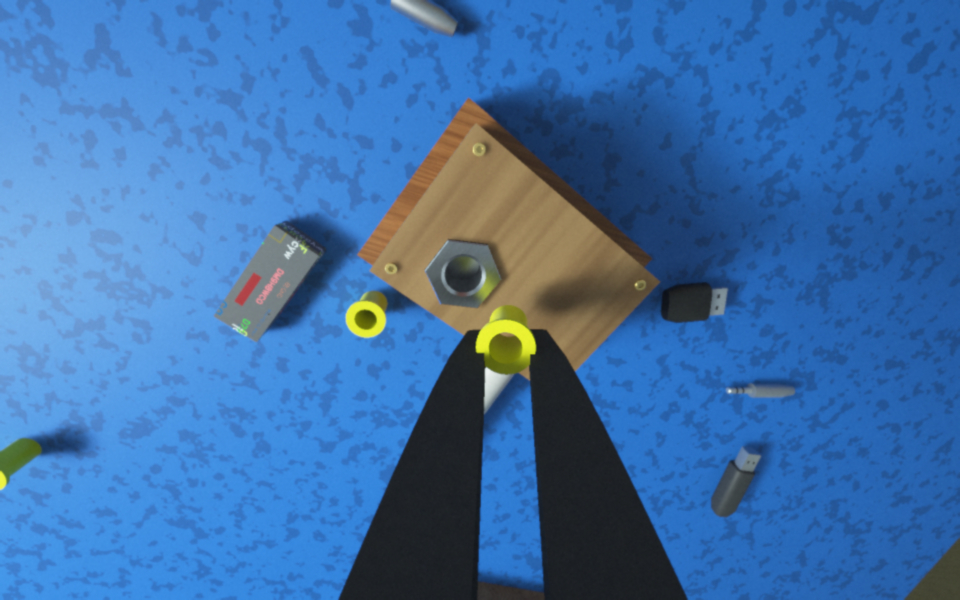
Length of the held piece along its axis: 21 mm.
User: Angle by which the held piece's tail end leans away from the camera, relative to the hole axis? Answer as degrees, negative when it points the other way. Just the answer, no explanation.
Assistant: -5
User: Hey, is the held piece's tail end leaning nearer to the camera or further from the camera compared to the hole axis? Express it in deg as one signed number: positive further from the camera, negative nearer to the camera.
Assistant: -5
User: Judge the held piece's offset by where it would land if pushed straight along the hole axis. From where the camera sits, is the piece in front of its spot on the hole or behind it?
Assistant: behind
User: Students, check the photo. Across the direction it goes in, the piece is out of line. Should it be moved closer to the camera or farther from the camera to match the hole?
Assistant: Closer
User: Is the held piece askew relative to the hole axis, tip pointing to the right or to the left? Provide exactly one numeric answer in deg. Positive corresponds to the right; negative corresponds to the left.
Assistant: 9
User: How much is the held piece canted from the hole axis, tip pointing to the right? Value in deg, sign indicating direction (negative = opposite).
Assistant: 9
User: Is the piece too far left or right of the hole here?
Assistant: right
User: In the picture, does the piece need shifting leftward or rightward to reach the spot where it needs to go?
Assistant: It needs shifting leftward.
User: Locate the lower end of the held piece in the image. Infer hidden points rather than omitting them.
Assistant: x=508, y=322
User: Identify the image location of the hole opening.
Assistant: x=463, y=275
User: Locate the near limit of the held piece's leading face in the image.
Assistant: x=505, y=305
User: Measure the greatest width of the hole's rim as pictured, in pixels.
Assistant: 38 px
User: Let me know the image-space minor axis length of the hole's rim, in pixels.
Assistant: 36 px
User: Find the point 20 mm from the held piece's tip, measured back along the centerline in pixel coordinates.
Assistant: x=505, y=346
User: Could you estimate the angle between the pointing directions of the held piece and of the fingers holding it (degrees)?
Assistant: 20 degrees
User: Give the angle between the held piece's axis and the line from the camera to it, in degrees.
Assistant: 20 degrees
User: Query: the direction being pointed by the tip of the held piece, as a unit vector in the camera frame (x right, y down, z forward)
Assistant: [0.11, -0.29, 0.95]
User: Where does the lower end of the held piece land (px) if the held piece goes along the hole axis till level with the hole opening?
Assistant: x=504, y=311
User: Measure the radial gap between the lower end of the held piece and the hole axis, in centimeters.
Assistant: 2.03 cm
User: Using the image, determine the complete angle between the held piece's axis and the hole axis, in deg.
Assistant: 10 degrees
